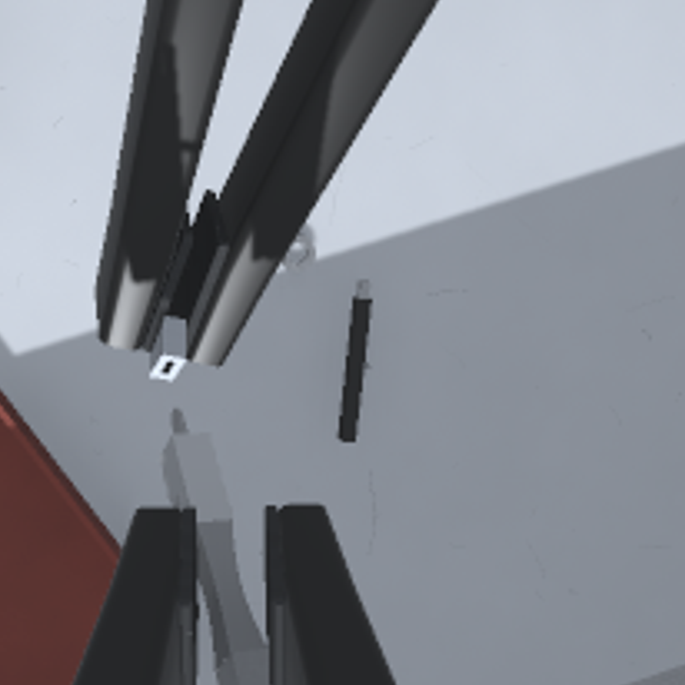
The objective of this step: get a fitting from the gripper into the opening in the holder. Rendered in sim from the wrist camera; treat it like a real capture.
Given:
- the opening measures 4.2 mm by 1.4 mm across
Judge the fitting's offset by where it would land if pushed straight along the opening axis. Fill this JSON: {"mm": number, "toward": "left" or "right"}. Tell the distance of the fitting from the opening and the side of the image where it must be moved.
{"mm": 1.2, "toward": "left"}
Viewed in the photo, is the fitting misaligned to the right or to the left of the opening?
Right
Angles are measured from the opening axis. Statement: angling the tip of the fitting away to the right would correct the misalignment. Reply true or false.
true
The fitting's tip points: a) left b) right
a
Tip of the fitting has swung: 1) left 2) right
1
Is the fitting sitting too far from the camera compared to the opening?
No
